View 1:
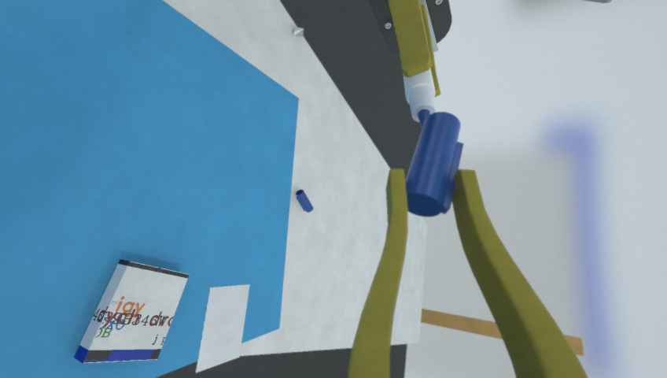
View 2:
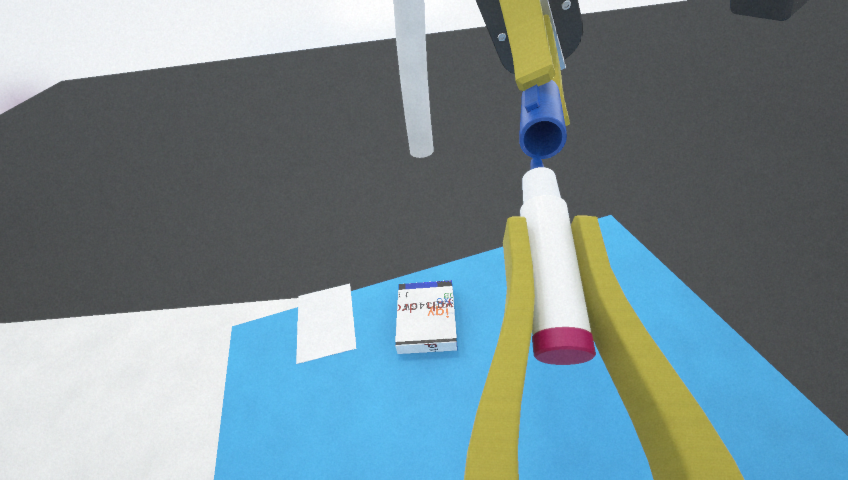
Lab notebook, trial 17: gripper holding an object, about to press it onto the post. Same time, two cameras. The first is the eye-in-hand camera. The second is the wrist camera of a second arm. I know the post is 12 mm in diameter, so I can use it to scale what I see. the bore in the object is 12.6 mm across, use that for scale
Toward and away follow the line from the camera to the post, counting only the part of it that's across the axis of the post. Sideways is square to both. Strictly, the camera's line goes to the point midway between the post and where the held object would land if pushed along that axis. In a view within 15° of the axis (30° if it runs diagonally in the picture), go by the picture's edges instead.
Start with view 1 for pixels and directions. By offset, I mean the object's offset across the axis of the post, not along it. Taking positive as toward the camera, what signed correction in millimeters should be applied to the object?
-2 mm
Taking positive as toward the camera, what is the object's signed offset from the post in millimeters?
+2 mm
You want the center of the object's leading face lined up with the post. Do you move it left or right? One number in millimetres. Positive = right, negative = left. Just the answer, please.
-7
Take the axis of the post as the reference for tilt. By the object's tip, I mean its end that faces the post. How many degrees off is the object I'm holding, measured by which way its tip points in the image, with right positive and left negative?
17°
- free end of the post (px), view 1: (425, 126)
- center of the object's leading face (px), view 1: (441, 125)
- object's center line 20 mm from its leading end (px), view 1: (432, 158)
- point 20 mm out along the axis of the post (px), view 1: (431, 160)
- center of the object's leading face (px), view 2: (542, 138)
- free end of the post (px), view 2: (536, 160)
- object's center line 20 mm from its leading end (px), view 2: (541, 116)
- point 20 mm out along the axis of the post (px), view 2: (530, 123)
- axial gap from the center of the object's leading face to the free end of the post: 3 mm
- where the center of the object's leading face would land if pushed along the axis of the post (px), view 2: (543, 145)
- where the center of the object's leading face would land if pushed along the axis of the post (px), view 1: (440, 120)
